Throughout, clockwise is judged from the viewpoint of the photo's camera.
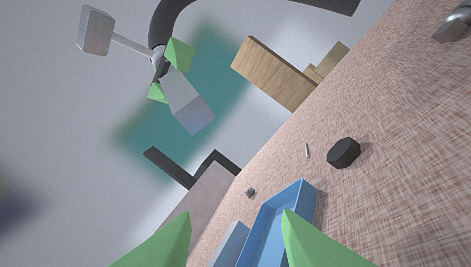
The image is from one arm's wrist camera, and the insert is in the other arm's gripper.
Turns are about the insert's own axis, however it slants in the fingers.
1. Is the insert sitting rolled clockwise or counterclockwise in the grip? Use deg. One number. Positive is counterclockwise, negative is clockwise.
-31

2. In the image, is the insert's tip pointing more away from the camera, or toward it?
Toward

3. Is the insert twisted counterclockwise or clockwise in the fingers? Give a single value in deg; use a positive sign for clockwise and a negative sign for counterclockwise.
+31
